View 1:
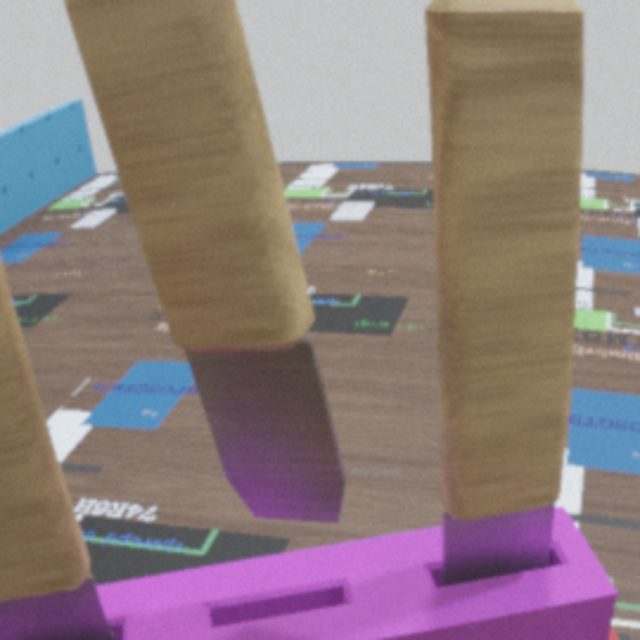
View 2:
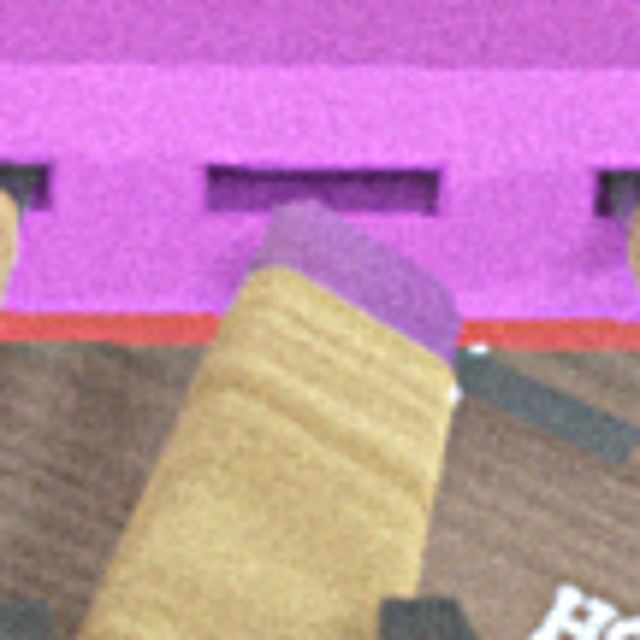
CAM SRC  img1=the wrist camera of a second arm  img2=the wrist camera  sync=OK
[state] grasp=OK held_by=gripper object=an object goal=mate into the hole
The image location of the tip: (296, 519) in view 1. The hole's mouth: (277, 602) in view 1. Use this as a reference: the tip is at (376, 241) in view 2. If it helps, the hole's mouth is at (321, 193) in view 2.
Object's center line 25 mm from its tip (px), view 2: (349, 323)
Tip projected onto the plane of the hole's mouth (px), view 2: (372, 192)
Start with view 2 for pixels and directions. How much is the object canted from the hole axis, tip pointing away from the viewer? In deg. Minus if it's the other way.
1
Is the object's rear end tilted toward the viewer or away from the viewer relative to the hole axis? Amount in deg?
1° toward
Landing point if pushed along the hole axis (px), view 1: (306, 596)
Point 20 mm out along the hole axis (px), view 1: (262, 511)
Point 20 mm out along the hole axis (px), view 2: (322, 251)
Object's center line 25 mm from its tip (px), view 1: (258, 387)
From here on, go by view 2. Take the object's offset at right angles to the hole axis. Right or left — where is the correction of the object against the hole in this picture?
Left
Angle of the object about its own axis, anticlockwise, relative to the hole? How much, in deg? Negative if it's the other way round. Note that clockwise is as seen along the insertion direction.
-29
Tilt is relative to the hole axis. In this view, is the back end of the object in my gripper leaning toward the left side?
Yes
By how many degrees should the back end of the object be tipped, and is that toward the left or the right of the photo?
7°, toward the right.
